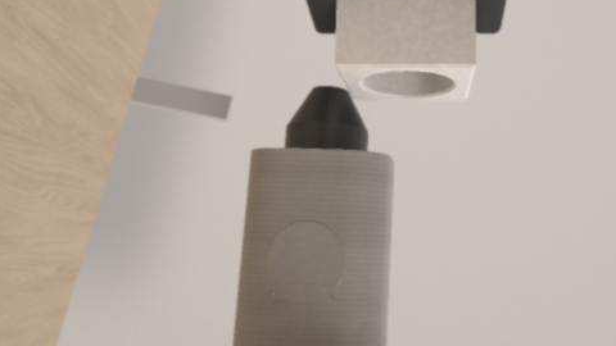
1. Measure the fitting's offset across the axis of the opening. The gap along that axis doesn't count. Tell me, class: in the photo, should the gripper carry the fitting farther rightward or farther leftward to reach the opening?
It should carry it farther rightward.
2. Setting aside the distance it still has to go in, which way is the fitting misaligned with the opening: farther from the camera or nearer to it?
Farther
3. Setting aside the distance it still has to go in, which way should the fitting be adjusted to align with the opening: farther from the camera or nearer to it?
Nearer
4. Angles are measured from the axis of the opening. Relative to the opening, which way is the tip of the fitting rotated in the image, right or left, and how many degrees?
Right, 2 degrees
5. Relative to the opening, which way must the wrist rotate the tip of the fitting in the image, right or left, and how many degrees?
Left, 2 degrees
